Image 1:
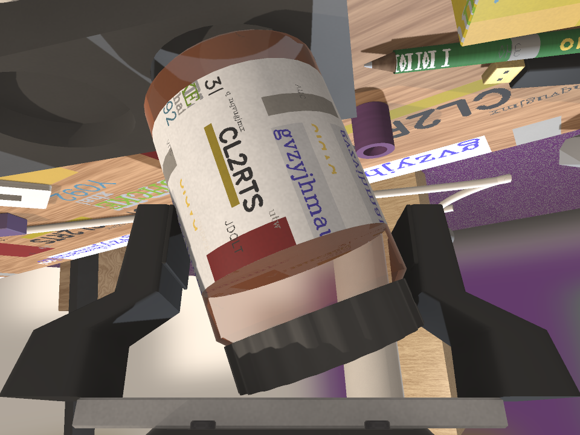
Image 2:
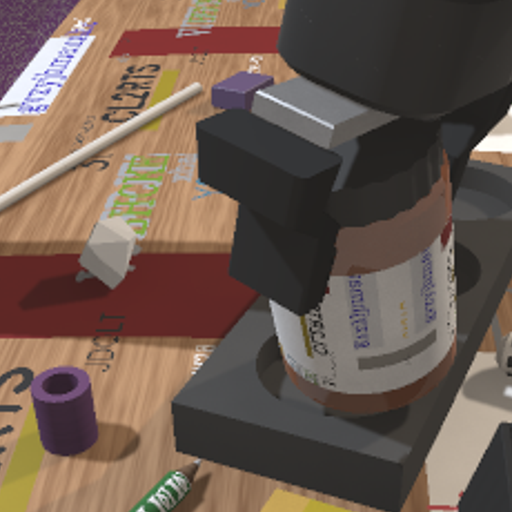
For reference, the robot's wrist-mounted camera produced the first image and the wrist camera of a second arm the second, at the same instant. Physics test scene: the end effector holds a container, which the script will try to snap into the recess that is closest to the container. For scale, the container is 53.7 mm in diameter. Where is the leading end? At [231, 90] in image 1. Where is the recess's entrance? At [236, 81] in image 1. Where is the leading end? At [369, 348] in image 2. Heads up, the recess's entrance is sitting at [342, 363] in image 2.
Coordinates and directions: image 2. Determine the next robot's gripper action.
Swing the container's back end 7° to the right and 14° further from the camera, pivoting on its leading end. Shift the container 8 mm to the left and 4 mm further from the camera. Then slide it straight in.
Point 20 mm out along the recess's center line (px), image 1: [239, 136]
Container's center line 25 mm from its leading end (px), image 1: [257, 161]
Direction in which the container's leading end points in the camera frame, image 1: [-0.35, -0.91, 0.23]
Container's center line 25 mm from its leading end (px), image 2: [362, 291]
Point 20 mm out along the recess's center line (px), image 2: [343, 310]
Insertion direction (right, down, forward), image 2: [0.05, 0.75, 0.66]
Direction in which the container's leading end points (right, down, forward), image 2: [0.20, 0.57, 0.80]
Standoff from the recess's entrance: 9 mm
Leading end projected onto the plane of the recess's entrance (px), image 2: [368, 371]
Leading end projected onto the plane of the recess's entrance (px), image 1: [229, 65]
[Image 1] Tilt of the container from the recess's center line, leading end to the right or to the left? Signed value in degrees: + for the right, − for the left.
-15
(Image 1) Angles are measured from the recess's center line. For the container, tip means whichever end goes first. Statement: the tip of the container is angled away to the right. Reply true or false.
false
